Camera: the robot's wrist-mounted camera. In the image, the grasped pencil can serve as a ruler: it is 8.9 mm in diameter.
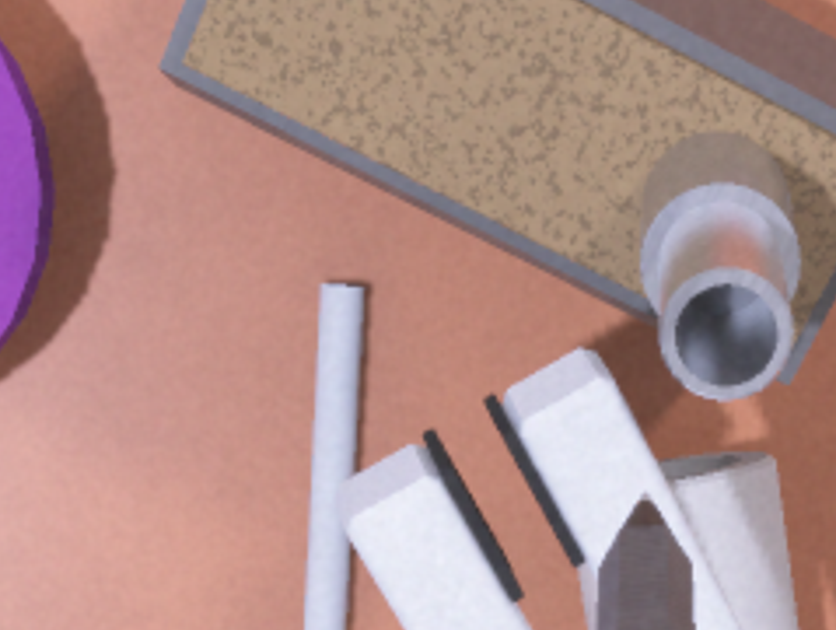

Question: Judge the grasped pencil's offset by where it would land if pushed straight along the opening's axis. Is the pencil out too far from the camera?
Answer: Yes

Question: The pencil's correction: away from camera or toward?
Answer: Toward the camera.

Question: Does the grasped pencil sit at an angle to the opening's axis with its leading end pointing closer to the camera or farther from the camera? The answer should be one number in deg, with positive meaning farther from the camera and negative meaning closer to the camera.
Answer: 0

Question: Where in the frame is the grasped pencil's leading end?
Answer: (645, 496)

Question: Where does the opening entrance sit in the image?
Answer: (726, 335)

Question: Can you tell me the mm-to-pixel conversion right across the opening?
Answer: 9.5

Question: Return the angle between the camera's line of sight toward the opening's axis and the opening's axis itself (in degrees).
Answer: 17

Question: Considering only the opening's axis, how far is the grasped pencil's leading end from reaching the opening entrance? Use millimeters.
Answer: 24.9 mm

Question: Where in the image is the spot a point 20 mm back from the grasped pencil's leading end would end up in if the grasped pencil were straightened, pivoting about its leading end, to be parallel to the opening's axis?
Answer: (645, 570)

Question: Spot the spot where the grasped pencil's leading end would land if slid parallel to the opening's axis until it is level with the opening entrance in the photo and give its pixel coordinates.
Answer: (645, 416)

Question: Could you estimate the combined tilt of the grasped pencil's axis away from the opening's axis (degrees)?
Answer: 0
